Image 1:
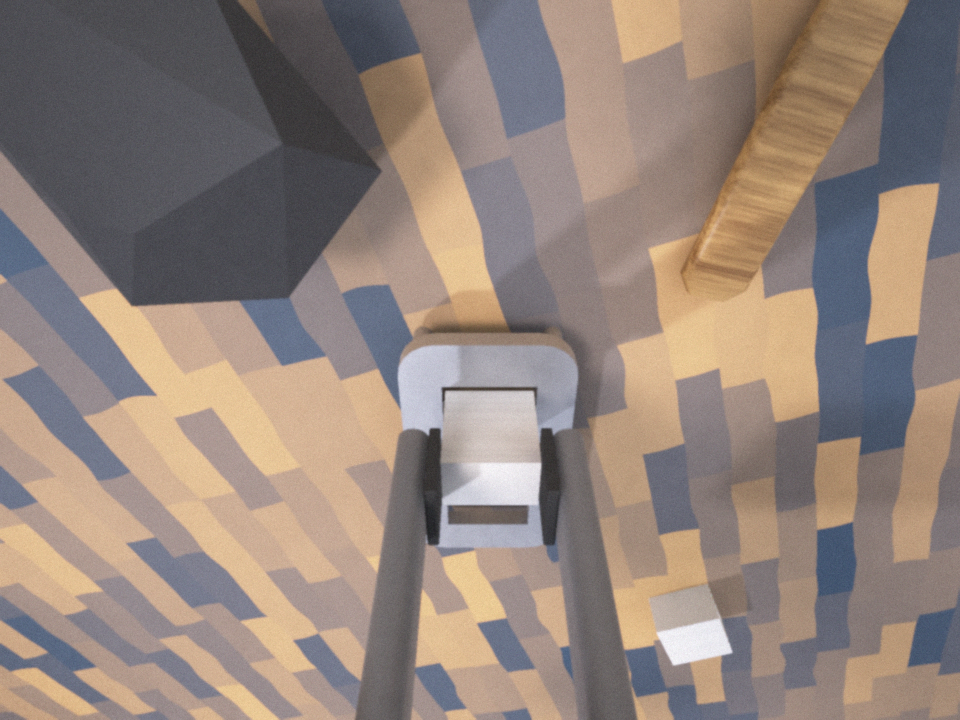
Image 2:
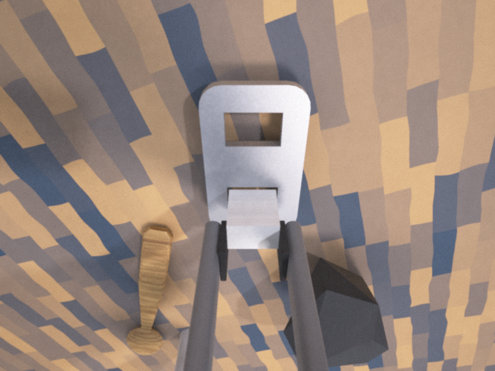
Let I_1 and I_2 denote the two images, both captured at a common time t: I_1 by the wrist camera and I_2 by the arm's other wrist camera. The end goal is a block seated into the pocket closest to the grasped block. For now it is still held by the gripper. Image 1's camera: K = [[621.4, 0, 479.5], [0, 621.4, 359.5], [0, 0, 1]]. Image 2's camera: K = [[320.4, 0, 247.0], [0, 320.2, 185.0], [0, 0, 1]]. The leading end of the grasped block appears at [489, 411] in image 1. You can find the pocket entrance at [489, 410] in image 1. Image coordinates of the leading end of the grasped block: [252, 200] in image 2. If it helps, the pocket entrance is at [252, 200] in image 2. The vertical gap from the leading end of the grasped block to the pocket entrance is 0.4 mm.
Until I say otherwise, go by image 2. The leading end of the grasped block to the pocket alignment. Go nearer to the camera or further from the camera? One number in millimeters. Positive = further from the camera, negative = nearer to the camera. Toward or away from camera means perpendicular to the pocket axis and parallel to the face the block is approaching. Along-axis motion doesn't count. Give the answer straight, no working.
0.0
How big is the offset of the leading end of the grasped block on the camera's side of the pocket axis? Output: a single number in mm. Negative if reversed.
0.0
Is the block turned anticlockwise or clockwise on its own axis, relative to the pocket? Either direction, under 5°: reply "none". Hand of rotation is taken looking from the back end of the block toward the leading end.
none
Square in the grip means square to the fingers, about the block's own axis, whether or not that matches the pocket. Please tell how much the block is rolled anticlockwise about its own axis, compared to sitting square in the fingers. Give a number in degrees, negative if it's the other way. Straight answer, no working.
0
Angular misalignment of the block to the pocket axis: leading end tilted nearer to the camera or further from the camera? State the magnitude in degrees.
0°
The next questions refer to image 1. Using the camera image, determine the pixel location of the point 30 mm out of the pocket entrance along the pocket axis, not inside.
[490, 503]
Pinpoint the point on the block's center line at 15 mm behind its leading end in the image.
[490, 454]
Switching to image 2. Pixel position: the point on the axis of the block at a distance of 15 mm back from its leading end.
[252, 222]
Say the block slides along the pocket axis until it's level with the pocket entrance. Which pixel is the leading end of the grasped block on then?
[252, 200]
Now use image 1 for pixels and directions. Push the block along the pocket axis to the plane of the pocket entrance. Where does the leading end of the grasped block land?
[489, 410]
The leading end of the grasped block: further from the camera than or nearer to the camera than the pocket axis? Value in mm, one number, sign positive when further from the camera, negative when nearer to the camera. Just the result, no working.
0.0
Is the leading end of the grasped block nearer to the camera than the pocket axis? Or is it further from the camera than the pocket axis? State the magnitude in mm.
0.0 mm
